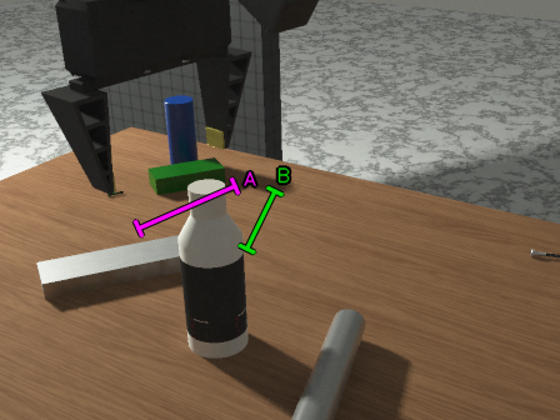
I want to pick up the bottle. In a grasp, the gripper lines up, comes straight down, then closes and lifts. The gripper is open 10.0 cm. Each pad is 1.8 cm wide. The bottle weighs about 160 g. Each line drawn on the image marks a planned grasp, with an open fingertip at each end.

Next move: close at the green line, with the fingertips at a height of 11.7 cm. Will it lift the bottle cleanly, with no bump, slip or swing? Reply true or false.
false
